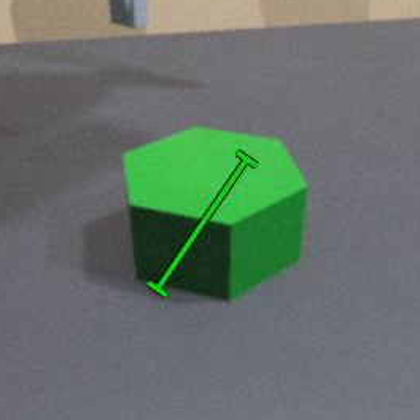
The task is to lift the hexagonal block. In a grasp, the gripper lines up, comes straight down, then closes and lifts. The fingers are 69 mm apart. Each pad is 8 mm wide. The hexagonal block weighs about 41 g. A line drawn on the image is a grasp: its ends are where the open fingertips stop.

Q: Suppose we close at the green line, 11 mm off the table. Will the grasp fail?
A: No.
